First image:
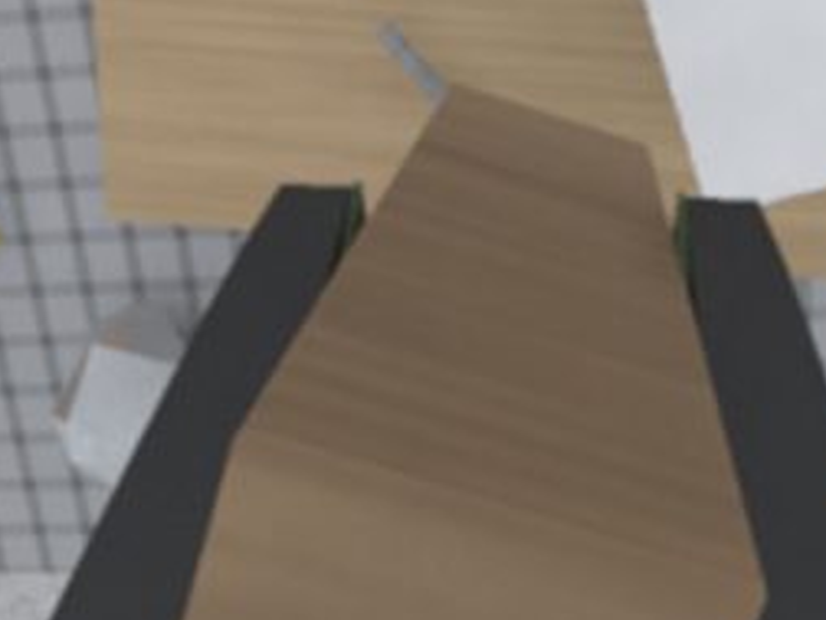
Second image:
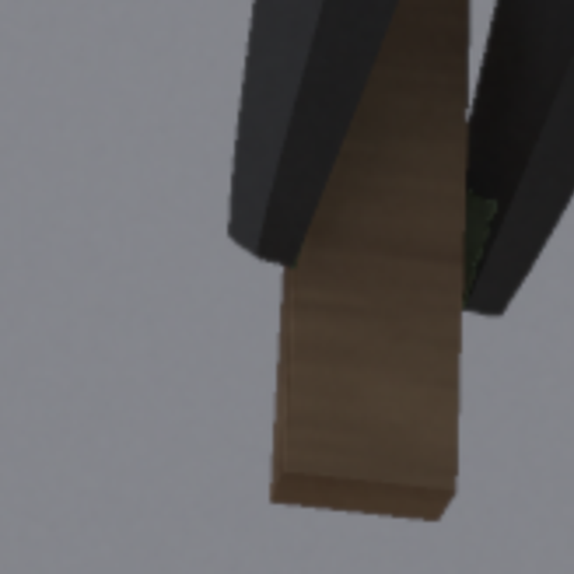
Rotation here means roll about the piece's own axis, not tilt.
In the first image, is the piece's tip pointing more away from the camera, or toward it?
away
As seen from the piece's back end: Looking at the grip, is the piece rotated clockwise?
yes
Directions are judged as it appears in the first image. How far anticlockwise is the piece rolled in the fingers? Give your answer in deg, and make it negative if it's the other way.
-17
